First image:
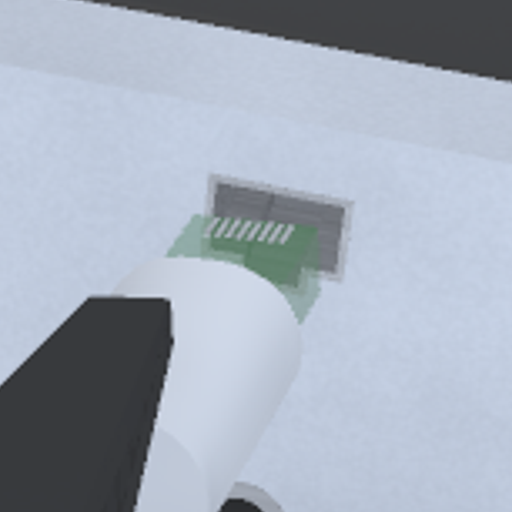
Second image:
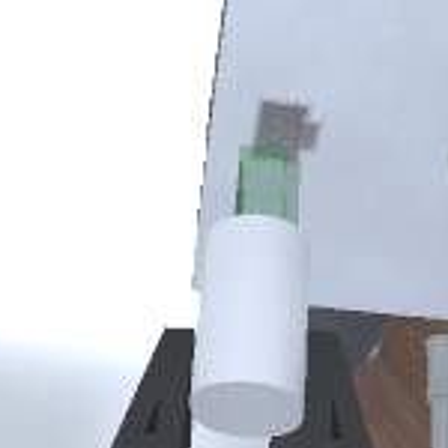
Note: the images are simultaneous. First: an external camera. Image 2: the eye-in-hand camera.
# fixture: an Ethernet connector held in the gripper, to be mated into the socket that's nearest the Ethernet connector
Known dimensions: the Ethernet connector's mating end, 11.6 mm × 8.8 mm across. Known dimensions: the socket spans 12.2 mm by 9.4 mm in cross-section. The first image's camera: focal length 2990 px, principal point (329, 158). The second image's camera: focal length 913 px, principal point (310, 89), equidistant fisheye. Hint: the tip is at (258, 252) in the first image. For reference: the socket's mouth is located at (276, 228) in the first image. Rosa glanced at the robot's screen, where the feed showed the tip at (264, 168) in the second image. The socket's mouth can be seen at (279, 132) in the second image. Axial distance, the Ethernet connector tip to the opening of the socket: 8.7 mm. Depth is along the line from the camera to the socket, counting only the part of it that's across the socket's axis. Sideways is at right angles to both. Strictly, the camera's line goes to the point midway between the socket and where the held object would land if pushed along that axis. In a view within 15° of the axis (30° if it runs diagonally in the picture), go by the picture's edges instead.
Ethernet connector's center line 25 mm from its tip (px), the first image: (169, 388)
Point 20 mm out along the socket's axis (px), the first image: (228, 333)
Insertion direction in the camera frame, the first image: [0.19, -0.44, 0.88]
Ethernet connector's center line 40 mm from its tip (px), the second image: (247, 404)
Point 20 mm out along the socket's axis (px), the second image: (274, 224)
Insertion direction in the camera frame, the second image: [0.01, -0.64, 0.77]
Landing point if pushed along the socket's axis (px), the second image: (266, 130)
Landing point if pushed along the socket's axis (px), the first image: (278, 208)

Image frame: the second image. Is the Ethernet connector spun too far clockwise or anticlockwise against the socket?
anticlockwise

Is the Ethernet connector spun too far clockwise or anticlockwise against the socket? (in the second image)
anticlockwise

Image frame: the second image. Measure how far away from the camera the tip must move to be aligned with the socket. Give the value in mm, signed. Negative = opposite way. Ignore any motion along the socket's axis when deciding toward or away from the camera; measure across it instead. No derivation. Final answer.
0.1

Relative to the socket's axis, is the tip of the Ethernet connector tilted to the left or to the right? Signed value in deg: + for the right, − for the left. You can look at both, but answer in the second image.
0

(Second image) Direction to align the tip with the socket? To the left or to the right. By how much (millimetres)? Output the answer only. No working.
Right, 2.1 mm

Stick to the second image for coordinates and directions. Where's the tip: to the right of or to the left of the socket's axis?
Left

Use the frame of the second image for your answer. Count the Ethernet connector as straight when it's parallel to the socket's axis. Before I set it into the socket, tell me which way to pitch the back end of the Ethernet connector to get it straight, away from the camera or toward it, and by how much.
Toward the camera by 5°

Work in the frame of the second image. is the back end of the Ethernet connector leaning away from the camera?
yes
